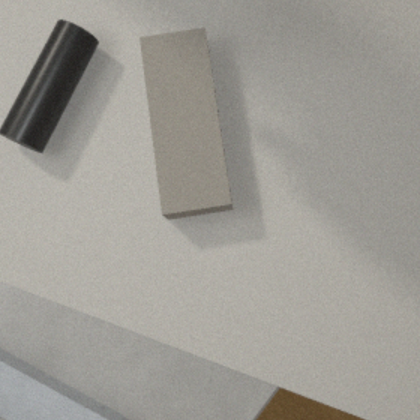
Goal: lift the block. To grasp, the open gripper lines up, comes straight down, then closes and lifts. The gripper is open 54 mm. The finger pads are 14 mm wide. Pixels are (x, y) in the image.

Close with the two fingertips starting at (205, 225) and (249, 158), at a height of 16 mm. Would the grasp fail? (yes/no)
yes
